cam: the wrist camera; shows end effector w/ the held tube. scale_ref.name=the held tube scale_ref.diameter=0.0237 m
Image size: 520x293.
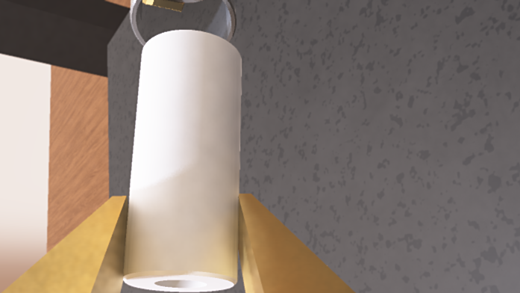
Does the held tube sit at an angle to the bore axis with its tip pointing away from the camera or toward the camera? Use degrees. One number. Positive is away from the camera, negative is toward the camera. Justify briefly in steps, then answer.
If it were straight, the held tube would be seen about 43° from end-on
It's seen about 57° from end-on
Its tail end leans 57 - 43 = 14° away from the camera, so its tip points toward the camera
So: -14
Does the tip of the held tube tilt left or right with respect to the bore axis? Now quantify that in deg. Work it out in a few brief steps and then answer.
Tip at (192, 60)
50 mm back along its center line: (181, 265)
If it were straight, that would be at (196, 245)
The difference has a component of 15.8 px left
At about 5.04 px/mm, that's 15.8 / 5.04 = 3.1 mm
Its tail end leans asin(3.1 / 50) = 4° that way, so its tip points right
So: right, 4 degrees
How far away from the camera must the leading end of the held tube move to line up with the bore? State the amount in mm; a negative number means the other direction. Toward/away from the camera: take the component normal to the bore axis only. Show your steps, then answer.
Tip at (192, 60), bore at (184, 23)
Gap along the axis ≈ 13.2 mm
Pushed straight in, it lands at (191, 24)
Its miss has a component of 0.3 px away from the camera
Scale that way ≈ 3.24 px/mm
Offset = 0.3 / 3.24 = 0.1 mm
So: -0.1
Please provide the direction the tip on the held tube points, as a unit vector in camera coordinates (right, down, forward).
[0.00, -0.95, 0.31]
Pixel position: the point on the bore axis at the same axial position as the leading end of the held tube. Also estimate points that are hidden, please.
(184, 60)
